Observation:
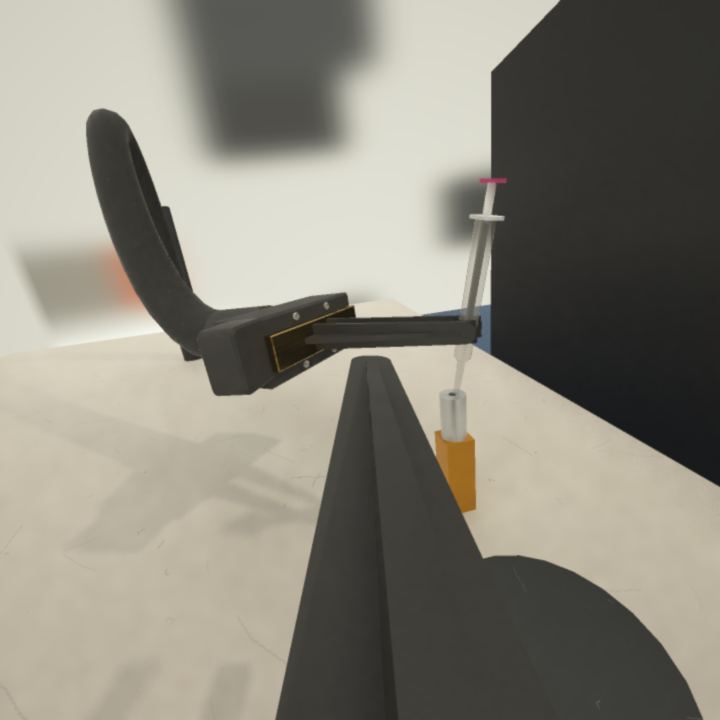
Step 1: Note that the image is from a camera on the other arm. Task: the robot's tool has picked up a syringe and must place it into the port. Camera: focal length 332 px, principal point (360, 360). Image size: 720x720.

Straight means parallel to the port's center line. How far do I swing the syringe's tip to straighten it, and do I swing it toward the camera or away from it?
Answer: 6.1°, toward the camera
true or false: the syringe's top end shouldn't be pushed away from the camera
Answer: false
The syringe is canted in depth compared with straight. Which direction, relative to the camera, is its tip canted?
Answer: Away from the camera
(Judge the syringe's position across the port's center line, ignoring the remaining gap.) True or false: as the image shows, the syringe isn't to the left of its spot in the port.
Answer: True
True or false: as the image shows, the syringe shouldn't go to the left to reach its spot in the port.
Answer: False
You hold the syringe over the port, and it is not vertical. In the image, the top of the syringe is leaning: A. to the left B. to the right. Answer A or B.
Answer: B
